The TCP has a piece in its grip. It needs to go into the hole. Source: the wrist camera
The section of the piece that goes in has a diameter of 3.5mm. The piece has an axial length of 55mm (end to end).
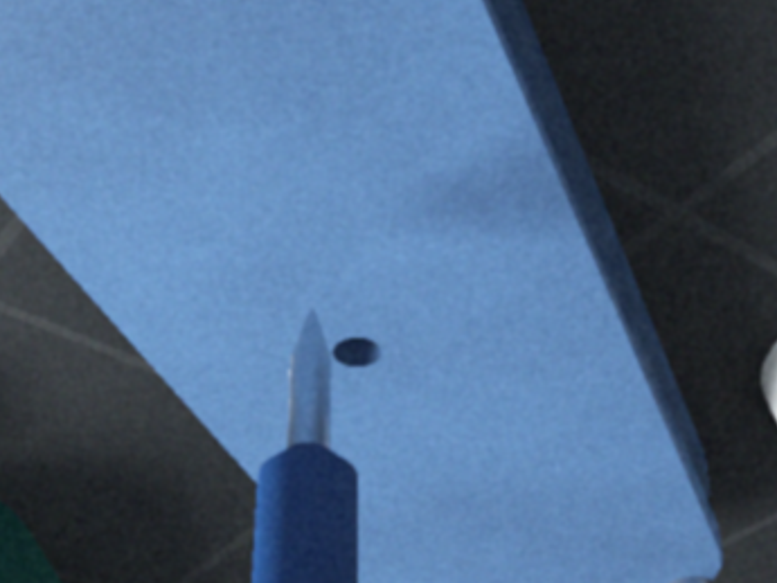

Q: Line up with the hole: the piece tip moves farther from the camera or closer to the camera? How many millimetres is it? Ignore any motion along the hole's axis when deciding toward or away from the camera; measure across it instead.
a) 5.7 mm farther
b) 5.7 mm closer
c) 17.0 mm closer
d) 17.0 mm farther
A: d

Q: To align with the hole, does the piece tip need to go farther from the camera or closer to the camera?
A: Farther

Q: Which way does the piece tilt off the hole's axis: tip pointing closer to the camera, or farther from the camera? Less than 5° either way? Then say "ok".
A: ok

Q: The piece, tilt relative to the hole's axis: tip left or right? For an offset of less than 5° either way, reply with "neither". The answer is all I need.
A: neither

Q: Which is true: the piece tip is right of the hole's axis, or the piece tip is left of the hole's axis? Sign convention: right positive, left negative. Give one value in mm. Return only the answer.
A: -4.2
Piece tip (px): [312, 310]
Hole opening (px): [357, 352]
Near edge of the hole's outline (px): [357, 337]
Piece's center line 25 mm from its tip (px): [305, 570]
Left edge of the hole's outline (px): [332, 352]
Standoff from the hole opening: 8.6 mm
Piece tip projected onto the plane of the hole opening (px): [314, 236]
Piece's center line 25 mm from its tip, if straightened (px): [305, 570]
